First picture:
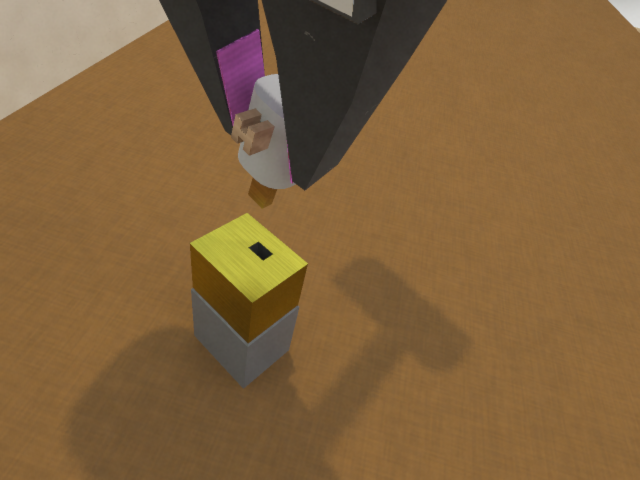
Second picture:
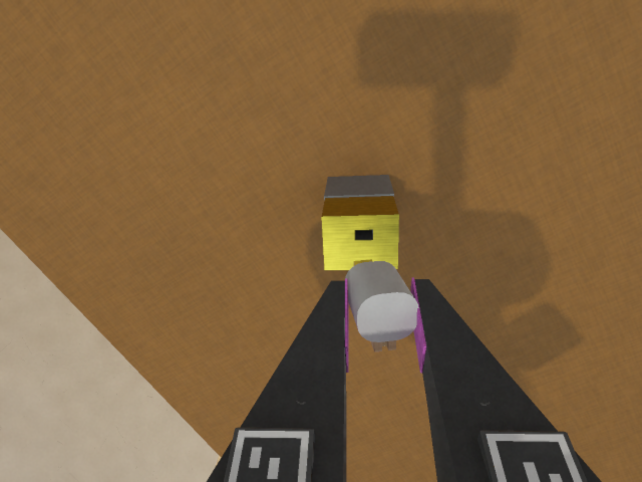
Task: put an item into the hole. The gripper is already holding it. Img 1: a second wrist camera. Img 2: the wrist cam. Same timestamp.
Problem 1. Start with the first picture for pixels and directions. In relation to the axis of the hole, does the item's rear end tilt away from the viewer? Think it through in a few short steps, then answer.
If it were straight, the item would be seen about 49° from end-on
It's seen about 44° from end-on
Its rear end leans 49 - 44 = 5° toward the viewer, so its leading end points away from the viewer
Final answer: no
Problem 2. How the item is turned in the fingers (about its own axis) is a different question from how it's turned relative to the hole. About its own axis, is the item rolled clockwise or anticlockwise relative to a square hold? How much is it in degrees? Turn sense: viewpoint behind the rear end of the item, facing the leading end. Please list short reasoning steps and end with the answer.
Across its leading end, its midline runs from [252, 192] to [266, 207]
Square in the fingers, that would run from [252, 192] to [266, 207]
So it's rolled about 0°
Final answer: 0°
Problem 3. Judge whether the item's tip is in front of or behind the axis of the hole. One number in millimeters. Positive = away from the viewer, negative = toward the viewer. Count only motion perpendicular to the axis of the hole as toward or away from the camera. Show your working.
The first picture: leading end at [259, 199], hole at [260, 250]
The second picture: leading end at [362, 264], hole at [363, 235]
Let g be the gap along the axis, d the offset away from the first picture's camera, and s the offset to the right in the first picture
s ≈ -2.0 mm
In the first picture it looks 15.5 mm out along the axis: 0.67 g + 0.74 d + 0.01 s = 15.5
In the second picture it looks 10.9 mm out along the axis: 0.4 g - 0.69 d - 0.61 s = 10.9
Solving: g = 23.6 mm, d = -0.4 mm
Final answer: -0.4
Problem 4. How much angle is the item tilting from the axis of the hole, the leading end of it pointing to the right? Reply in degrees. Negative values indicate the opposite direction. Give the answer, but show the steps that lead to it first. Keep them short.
Leading end at [259, 199]
20 mm back along its center line: [275, 150]
If it were straight, that would be at [265, 144]
The difference has a component of 11.3 px to the right
At about 3.73 px/mm, that's 11.3 / 3.73 = 3.0 mm
Its rear end leans asin(3.0 / 20) = 9° that way, so its leading end points to the left
Final answer: -9
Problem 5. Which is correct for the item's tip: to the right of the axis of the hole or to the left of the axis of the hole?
left
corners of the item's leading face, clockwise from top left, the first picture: [247, 194], [257, 190], [271, 204], [262, 209]
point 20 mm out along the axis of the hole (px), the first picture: [265, 208]
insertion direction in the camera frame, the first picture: [-0.17, 0.69, 0.71]
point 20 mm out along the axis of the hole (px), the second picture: [365, 256]
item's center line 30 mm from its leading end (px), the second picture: [382, 305]
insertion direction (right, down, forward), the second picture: [0.07, -0.41, 0.91]
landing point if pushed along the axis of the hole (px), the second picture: [361, 238]
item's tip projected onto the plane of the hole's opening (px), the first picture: [254, 251]
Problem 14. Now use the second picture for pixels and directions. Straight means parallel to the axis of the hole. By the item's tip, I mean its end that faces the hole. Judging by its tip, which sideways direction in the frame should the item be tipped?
Right
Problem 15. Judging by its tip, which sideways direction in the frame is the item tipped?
Left
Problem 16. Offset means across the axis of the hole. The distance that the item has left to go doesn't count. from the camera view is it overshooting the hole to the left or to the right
to the left
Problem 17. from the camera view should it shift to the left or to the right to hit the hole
to the right
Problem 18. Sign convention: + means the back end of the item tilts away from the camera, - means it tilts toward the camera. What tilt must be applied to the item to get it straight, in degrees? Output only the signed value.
+2
